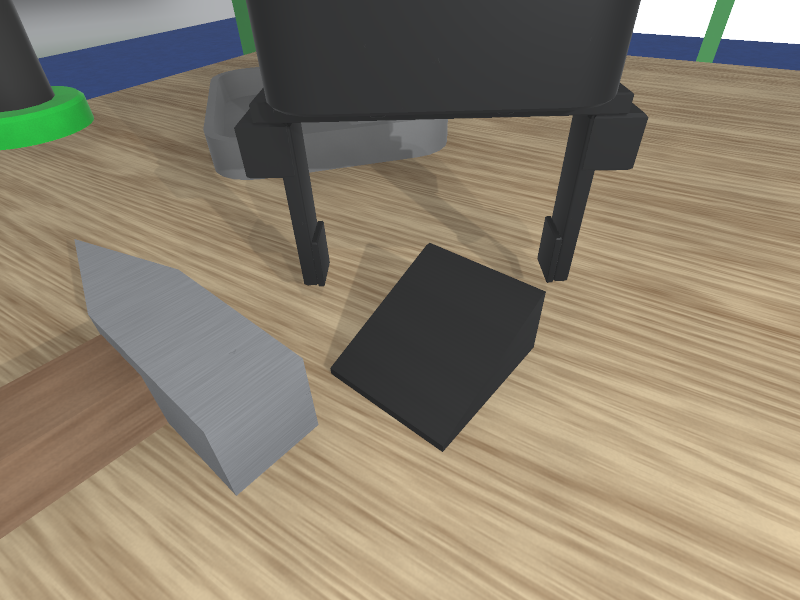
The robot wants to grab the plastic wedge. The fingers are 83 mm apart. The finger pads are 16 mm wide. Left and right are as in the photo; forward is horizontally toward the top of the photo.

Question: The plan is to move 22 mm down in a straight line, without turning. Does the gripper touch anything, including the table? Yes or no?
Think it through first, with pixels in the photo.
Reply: Path of the gripper's tip: (433, 272) to (432, 314)
Height above the table: 11 mm to -10 mm
After 12 mm, a finger hits the table at (537, 282).
Answer: Yes
